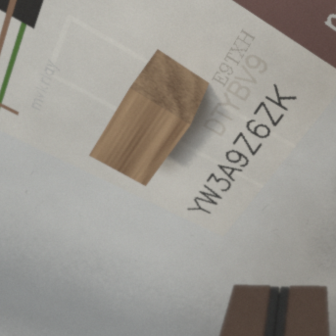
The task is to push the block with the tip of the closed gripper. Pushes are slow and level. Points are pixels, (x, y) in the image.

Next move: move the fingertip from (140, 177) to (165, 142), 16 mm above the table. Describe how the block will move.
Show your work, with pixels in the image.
In the image, it goes mostly up.
The center of mass is at (151, 117).
The push's line passes right of the center of mass.
Pushing up, right of the center of mass, turns it counterclockwise.
Answer: It slides, and turns counterclockwise by about 30° (seen from above).
